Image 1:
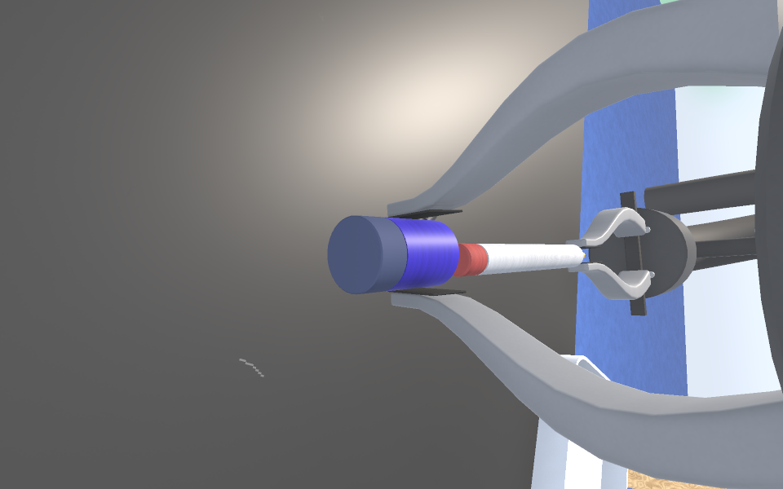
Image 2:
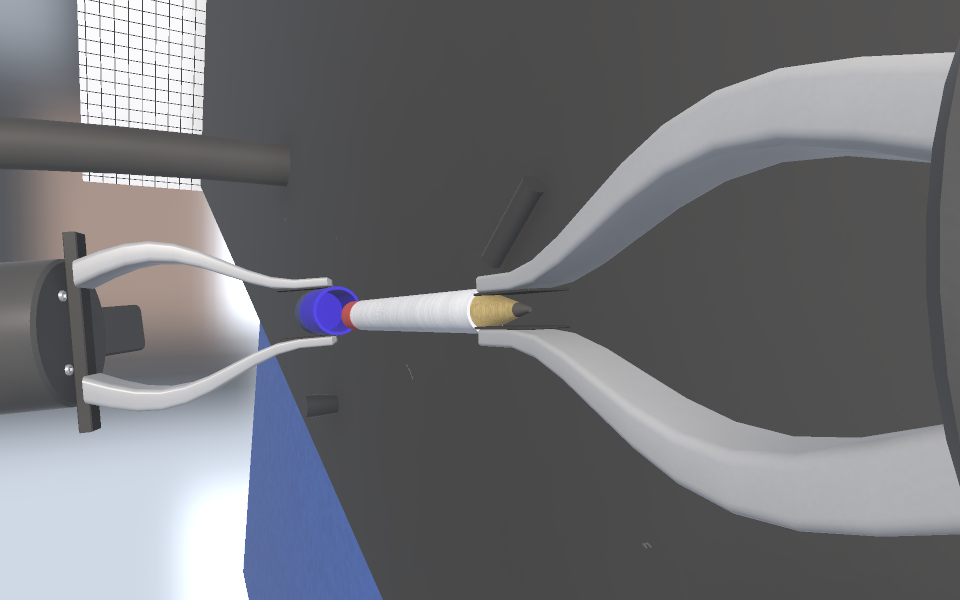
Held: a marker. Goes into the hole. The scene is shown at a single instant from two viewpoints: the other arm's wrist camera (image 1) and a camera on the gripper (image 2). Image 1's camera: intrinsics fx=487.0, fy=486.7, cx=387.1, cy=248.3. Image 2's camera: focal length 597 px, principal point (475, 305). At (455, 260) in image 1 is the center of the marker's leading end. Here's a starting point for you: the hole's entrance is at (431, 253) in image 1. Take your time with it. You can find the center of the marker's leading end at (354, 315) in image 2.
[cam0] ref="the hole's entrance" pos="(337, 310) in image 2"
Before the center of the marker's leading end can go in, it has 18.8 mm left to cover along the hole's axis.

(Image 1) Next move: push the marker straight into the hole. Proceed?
Not yet. Shift the marker 3 mm toward the top of the picture. Then slide it straight in.
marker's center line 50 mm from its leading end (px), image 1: (515, 257)
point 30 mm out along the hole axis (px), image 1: (475, 252)
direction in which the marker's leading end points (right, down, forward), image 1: [-0.66, 0.00, -0.75]
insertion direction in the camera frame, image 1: [-0.66, 0.00, -0.75]
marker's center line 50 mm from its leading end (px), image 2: (394, 314)
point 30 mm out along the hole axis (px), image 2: (357, 309)
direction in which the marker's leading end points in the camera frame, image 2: [-0.49, 0.03, 0.87]
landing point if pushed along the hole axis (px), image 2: (342, 316)
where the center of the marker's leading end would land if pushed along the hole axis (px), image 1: (426, 261)
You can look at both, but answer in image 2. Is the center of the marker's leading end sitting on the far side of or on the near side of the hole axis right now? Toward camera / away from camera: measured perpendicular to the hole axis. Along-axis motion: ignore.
far side
